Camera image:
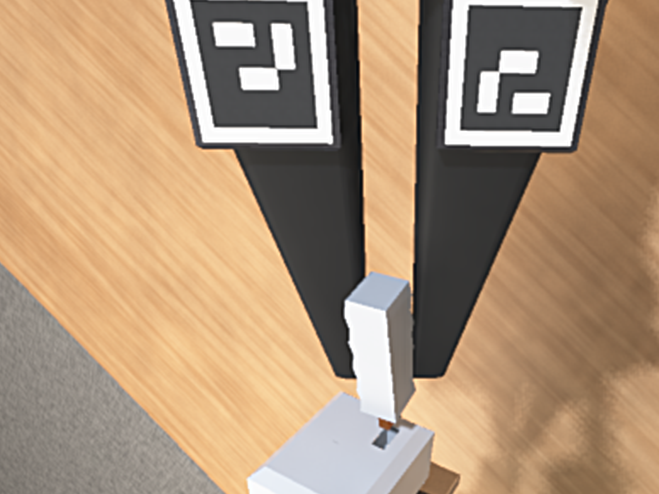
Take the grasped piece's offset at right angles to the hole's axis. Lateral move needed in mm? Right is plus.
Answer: -0.7 mm
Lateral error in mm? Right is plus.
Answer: 0.7 mm
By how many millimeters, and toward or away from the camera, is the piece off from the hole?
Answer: 1.3 mm away from the camera.
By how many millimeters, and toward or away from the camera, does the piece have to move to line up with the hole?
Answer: 1.3 mm toward the camera.
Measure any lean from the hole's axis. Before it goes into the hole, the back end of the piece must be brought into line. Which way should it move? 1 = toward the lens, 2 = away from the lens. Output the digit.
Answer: 2
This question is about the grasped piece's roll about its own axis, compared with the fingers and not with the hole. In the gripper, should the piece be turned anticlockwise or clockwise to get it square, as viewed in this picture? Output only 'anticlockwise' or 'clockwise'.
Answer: anticlockwise
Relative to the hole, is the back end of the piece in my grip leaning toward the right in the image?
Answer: No
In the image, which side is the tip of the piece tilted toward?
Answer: Right
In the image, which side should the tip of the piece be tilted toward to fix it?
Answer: Left
